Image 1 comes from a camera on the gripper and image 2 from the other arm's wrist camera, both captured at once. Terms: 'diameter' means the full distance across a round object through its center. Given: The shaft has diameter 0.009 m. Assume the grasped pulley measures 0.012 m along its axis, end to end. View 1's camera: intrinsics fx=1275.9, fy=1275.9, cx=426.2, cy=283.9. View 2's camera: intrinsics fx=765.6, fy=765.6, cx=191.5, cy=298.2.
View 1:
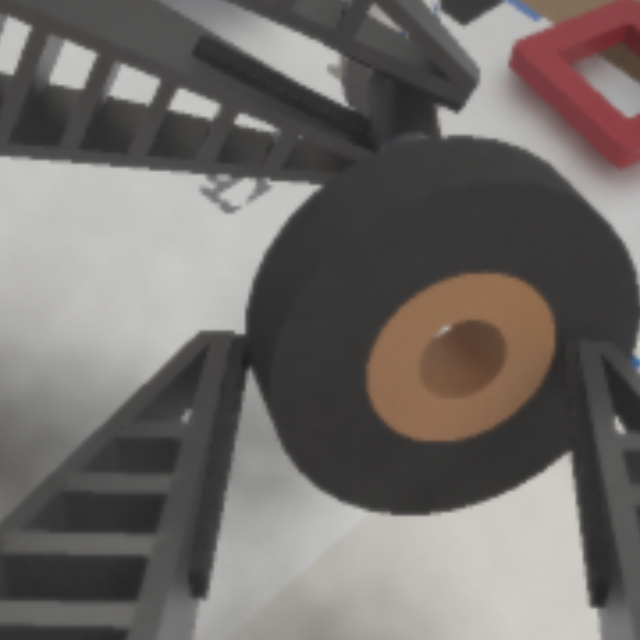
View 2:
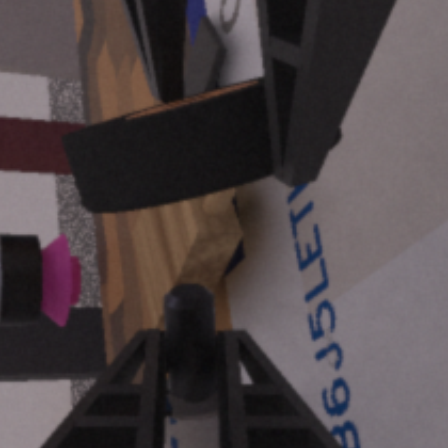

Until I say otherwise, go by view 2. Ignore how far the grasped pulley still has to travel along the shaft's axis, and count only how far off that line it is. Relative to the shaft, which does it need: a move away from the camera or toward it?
toward
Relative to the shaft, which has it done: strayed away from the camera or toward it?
away
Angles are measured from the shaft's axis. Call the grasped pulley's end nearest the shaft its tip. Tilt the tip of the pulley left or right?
Left
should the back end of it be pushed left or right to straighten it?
right
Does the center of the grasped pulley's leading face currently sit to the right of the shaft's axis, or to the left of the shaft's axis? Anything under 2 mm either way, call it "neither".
right
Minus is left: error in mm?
4.8 mm
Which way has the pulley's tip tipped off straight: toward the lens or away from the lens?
Toward the lens, by 10°.
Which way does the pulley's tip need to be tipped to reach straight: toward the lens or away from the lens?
Away from the lens, by 10°.
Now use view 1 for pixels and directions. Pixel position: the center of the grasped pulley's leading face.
(425, 303)
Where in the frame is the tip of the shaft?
(412, 169)
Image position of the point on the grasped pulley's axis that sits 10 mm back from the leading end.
(456, 349)
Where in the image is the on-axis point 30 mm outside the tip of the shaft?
(436, 325)
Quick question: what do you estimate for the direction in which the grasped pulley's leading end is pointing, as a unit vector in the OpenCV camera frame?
[-0.34, -0.50, 0.80]
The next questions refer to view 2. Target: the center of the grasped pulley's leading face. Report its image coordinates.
(211, 173)
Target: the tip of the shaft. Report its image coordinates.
(188, 290)
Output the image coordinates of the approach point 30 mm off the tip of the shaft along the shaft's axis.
(178, 116)
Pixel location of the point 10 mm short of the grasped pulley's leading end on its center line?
(195, 112)
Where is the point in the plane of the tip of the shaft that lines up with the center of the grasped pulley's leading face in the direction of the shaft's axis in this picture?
(215, 284)
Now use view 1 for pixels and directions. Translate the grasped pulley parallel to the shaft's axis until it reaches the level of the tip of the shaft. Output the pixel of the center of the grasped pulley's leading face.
(410, 203)
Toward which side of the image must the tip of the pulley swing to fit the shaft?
Right
